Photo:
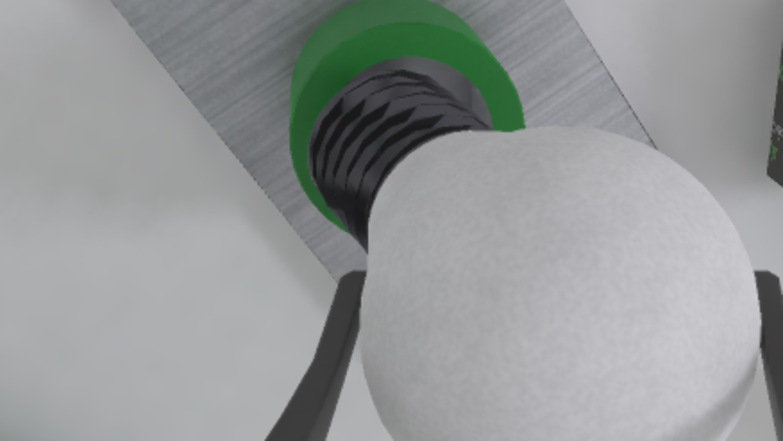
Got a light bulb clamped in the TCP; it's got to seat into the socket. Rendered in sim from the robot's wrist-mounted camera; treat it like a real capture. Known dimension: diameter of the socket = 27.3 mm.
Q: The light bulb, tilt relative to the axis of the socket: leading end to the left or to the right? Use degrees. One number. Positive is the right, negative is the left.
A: -15
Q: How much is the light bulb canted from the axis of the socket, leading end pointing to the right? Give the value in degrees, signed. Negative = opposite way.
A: -15
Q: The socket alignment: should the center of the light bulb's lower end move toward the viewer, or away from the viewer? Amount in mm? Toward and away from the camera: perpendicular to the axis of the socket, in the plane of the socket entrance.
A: away, 2.5 mm
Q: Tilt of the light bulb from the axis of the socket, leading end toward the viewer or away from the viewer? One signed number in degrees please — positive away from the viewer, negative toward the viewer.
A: -15
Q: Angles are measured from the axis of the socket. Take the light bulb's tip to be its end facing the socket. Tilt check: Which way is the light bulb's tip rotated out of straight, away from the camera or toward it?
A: The tip is rotated 15° toward the camera.
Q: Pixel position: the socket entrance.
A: (410, 138)
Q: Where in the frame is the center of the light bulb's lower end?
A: (382, 142)
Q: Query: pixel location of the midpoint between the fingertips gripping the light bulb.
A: (560, 279)
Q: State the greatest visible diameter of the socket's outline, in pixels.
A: 169 px
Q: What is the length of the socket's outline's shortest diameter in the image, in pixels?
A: 159 px
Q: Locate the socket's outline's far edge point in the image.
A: (432, 213)
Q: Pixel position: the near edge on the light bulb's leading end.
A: (368, 76)
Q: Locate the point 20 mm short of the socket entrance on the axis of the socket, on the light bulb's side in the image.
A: (422, 173)
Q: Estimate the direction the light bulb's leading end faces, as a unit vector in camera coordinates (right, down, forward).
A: [-0.54, -0.42, 0.73]
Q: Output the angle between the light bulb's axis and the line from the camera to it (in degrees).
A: 33°
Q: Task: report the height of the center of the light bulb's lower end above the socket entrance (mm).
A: 6.5 mm
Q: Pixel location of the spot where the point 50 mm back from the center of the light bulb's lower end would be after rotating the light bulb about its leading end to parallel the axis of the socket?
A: (411, 253)
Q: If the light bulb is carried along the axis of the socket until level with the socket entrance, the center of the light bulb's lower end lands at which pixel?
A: (380, 131)
